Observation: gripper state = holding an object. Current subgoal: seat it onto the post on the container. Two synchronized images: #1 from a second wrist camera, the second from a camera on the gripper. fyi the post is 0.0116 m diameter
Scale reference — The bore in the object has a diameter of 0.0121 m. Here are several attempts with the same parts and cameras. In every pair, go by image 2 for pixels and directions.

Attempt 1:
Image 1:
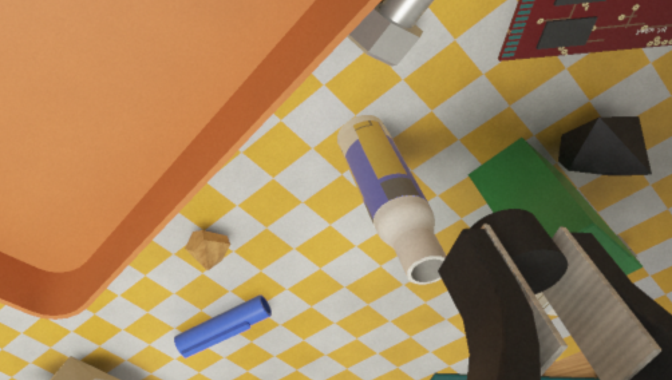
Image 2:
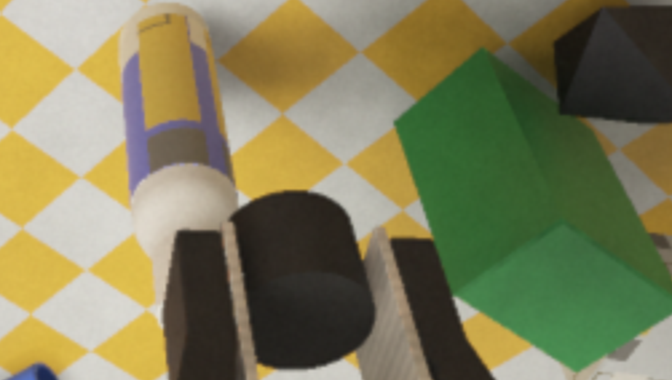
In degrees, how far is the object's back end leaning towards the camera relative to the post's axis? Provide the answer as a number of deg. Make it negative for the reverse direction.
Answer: 0.0

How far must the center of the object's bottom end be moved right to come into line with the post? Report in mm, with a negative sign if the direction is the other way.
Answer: -12.9

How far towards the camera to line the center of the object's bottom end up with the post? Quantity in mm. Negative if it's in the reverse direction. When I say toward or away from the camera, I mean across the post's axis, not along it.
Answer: -17.2

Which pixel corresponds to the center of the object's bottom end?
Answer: (284, 239)

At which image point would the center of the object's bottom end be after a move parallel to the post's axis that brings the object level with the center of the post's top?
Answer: (278, 210)

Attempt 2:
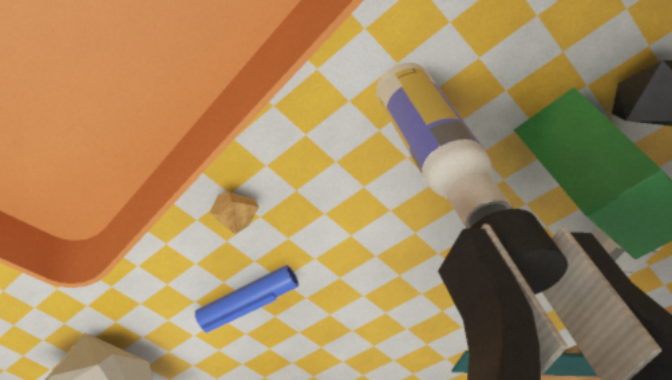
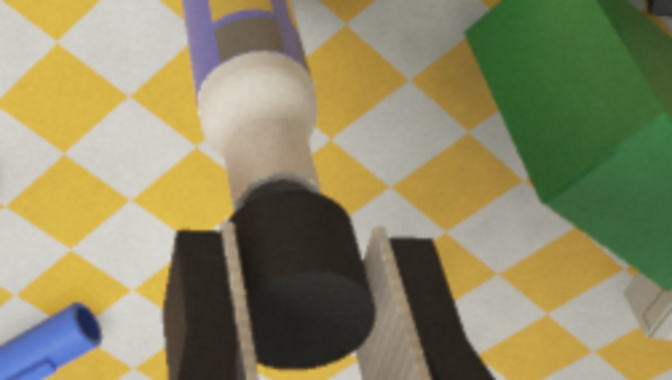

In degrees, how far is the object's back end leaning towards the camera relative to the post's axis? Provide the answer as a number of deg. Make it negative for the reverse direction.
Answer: 0.0

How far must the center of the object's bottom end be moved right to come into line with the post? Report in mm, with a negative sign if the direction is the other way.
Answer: 0.0

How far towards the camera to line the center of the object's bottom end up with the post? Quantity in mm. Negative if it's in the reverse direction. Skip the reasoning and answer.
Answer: 0.0

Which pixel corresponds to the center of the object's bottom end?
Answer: (284, 239)

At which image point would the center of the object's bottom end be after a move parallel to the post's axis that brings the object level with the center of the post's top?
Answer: (278, 207)

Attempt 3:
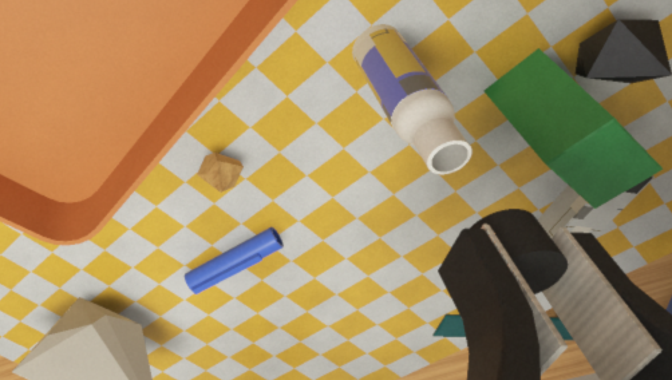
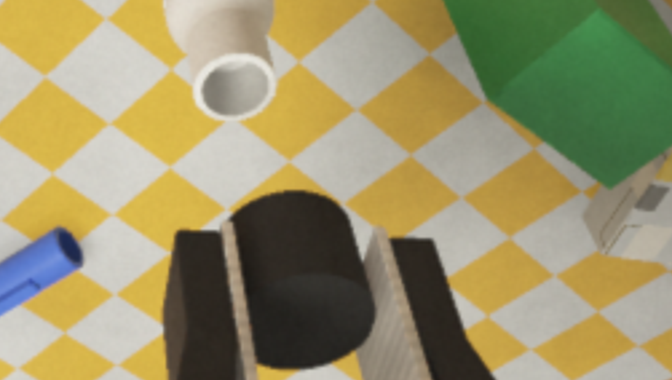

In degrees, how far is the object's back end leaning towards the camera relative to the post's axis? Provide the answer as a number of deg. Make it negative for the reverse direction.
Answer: -1.3

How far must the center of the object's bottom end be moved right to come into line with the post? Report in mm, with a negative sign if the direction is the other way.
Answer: -2.4

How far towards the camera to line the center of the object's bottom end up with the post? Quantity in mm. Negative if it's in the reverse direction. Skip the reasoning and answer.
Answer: 5.0

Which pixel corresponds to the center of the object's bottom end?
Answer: (283, 238)

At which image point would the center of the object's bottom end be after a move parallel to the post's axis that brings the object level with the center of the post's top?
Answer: (257, 112)
